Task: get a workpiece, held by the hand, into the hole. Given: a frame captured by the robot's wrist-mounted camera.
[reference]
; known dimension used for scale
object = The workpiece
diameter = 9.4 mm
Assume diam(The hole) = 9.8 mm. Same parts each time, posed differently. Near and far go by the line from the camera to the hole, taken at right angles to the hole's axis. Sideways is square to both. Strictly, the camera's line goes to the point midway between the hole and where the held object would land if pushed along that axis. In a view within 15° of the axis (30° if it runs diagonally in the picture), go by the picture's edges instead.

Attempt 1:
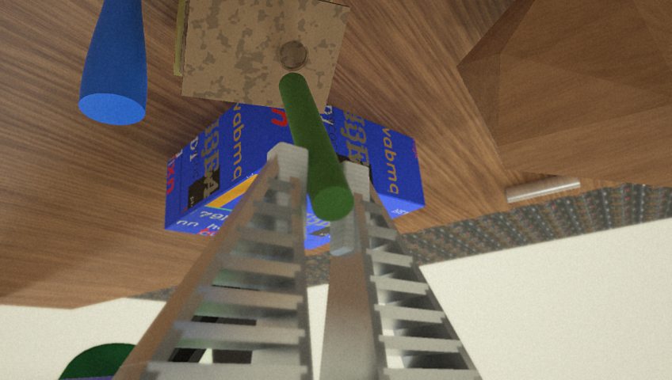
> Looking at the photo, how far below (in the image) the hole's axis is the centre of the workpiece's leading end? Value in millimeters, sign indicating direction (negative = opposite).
6
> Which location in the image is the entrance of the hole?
[293, 55]

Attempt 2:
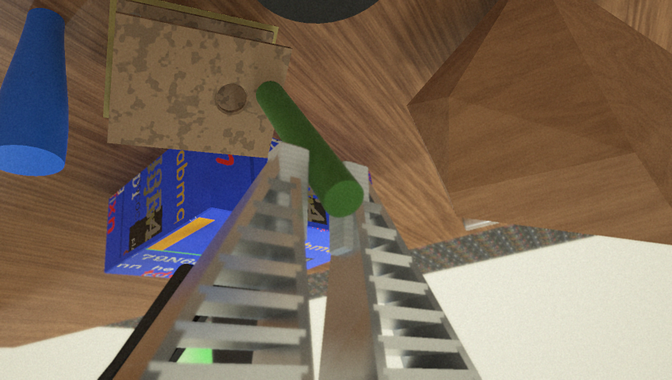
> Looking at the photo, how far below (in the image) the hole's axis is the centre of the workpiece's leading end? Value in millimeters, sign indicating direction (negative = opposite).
0
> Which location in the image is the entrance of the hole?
[232, 98]

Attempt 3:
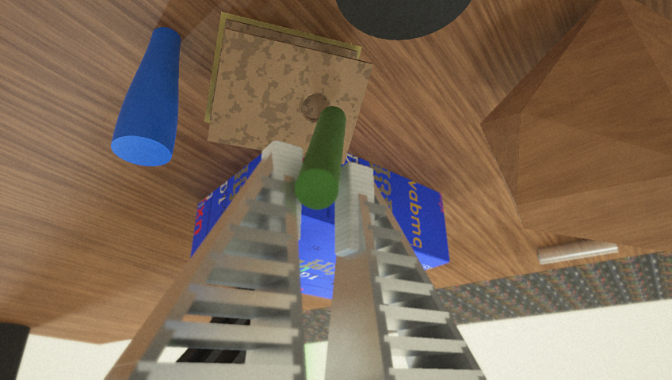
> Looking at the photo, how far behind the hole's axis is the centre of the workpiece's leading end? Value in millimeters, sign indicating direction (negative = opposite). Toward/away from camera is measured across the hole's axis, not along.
3
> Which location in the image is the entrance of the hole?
[316, 107]

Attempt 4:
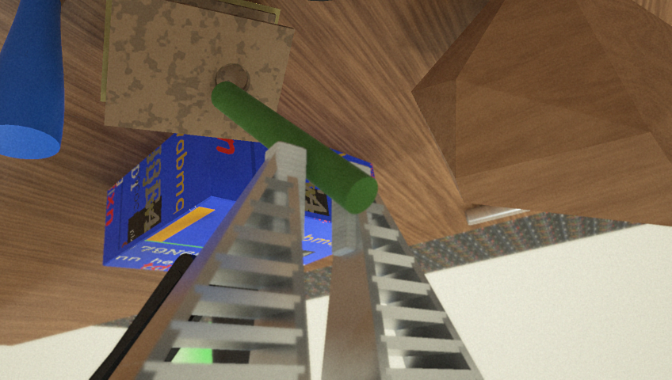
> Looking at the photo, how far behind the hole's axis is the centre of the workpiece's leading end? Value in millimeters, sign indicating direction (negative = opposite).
3
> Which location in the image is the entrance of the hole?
[232, 80]
